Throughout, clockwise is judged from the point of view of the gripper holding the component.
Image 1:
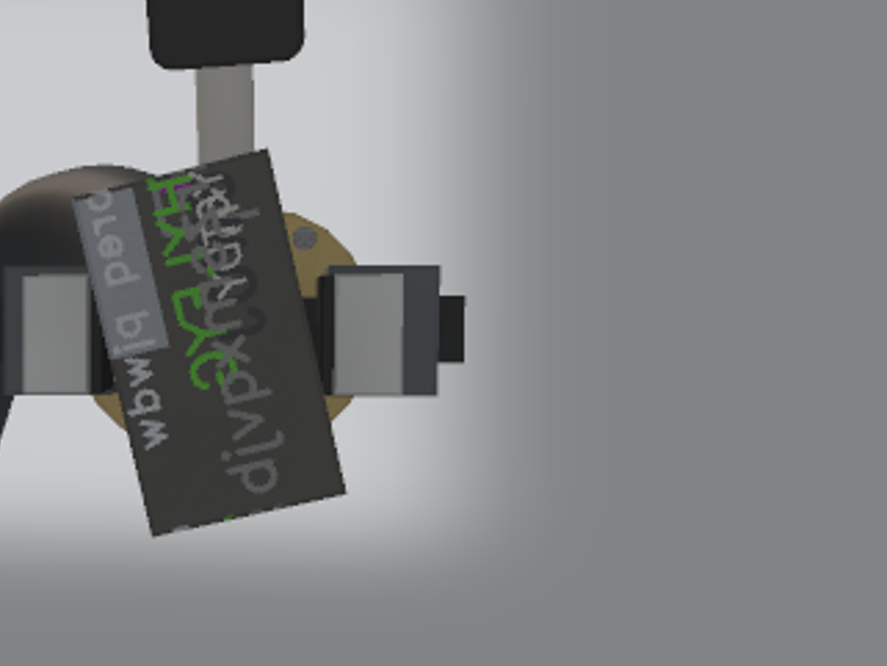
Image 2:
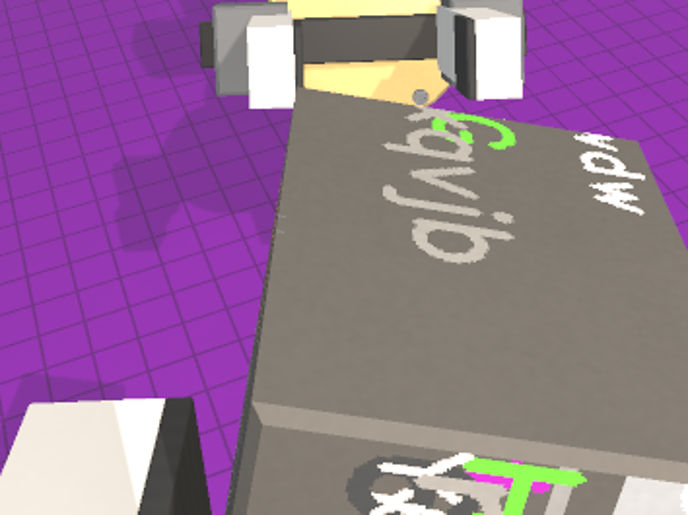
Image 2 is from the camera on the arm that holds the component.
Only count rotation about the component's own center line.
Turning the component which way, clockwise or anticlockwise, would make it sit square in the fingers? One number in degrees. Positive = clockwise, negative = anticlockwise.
-13
